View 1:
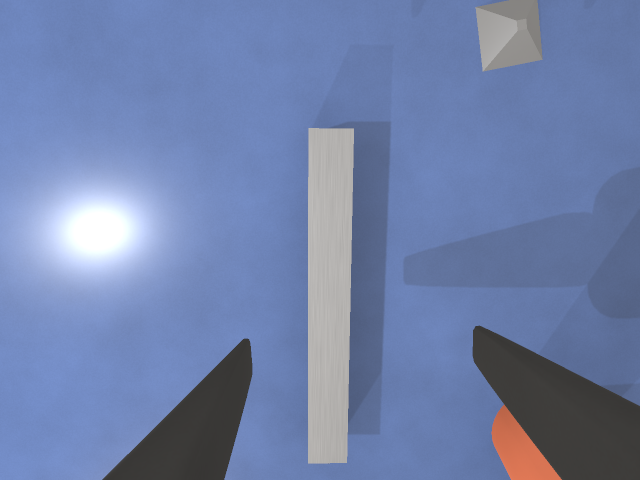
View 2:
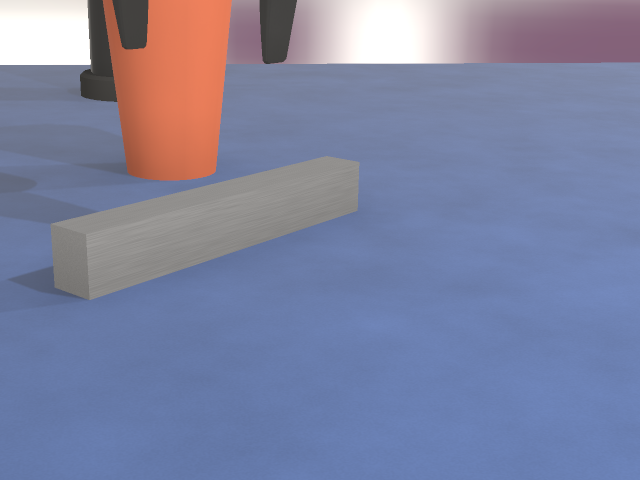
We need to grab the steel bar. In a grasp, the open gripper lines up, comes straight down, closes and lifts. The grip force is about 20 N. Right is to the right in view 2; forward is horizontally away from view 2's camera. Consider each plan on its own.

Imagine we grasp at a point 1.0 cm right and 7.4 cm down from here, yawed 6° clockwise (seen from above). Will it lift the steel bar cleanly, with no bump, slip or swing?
Yes.

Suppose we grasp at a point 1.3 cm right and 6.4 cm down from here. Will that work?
Yes.

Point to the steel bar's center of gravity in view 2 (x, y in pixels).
[227, 216]

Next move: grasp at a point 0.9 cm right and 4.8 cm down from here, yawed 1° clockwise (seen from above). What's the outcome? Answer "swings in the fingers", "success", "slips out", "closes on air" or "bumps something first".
closes on air

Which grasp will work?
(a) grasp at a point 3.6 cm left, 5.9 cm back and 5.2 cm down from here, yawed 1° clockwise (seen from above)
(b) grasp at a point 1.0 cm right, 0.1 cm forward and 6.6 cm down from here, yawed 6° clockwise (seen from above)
(b)
